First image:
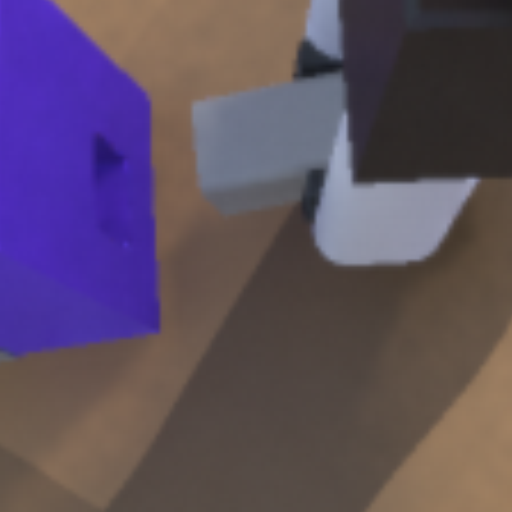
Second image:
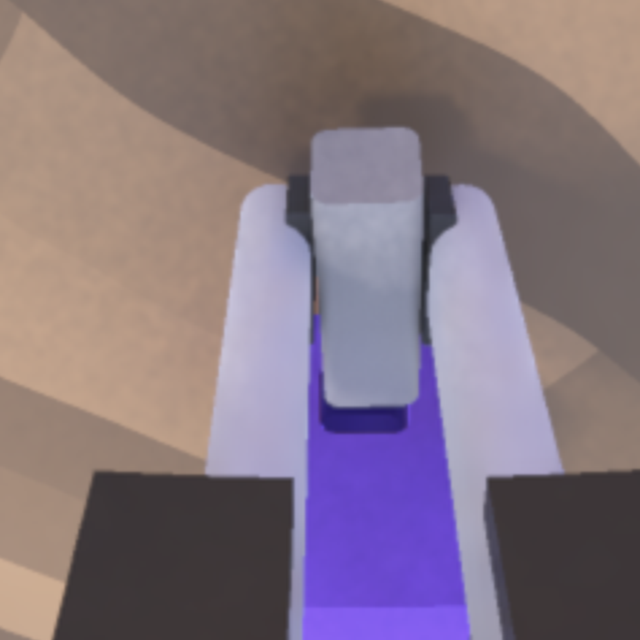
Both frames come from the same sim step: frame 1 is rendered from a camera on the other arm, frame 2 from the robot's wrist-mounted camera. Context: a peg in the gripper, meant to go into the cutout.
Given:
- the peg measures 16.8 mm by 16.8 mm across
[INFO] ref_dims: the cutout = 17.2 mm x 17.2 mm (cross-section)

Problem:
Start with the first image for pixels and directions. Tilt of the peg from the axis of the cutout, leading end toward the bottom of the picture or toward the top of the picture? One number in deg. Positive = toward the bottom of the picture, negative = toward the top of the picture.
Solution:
+2

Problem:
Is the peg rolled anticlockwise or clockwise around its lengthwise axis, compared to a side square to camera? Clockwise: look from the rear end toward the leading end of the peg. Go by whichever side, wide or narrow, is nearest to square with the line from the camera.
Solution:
clockwise

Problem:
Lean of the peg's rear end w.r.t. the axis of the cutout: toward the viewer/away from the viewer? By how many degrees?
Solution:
away, 2°

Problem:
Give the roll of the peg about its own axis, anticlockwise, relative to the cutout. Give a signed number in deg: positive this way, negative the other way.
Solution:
0

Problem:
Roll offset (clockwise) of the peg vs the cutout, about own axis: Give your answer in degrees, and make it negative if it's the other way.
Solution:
0

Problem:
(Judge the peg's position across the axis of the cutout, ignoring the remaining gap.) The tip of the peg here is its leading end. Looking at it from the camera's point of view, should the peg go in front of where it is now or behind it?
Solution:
behind

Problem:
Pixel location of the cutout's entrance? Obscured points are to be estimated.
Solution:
[113, 191]

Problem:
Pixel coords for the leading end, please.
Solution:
[209, 160]

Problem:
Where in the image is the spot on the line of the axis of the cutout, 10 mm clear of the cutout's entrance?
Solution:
[164, 182]

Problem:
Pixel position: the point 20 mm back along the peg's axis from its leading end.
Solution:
[323, 136]

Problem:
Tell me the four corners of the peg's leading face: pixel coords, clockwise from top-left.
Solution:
[190, 97], [219, 129], [228, 220], [199, 193]

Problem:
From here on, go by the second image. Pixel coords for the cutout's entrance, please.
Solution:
[364, 396]

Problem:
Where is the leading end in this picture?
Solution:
[371, 369]

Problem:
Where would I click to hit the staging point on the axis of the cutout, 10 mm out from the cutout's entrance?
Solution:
[365, 367]

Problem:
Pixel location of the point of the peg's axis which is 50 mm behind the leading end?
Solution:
[366, 170]

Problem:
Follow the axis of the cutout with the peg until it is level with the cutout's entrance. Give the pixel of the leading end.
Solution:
[367, 432]

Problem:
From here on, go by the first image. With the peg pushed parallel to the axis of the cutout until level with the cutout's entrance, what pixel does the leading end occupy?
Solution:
[94, 180]
